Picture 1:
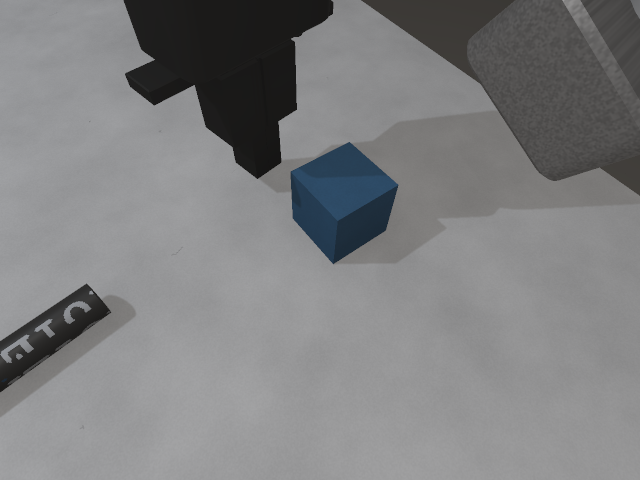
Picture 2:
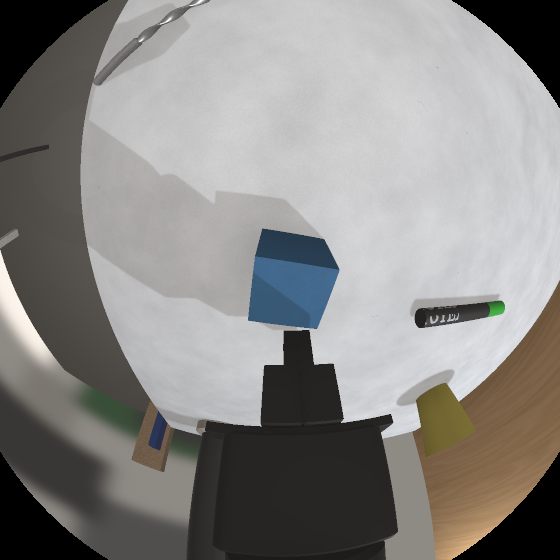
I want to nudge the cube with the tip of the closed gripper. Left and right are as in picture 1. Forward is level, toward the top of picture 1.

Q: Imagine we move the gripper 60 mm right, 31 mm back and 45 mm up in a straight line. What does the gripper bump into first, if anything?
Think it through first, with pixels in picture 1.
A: Path of the gripper's tip: [258, 164] to [387, 140]
Height above the table: 11 mm to 56 mm
After 34 mm, a finger hits the cube at [303, 165].
Answer: The cube
